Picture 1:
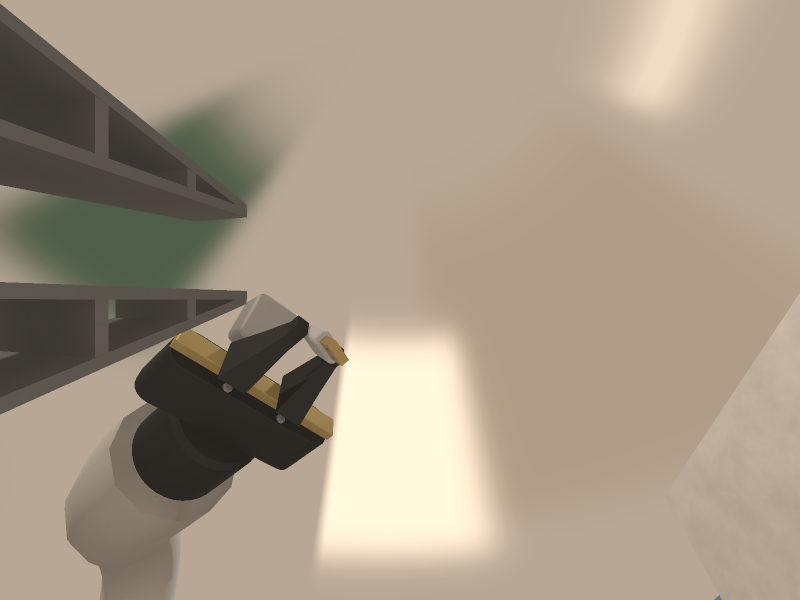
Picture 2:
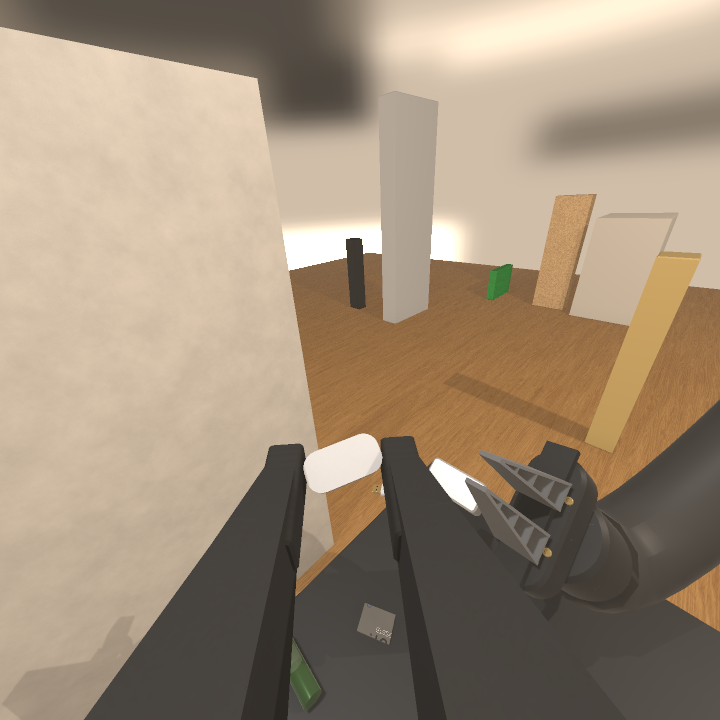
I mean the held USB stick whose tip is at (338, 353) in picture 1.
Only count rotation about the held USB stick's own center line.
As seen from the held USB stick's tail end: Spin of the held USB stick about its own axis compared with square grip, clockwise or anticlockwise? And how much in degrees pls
Anticlockwise, 17°
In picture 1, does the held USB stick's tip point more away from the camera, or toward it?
Toward
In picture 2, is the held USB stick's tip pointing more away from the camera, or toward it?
Away
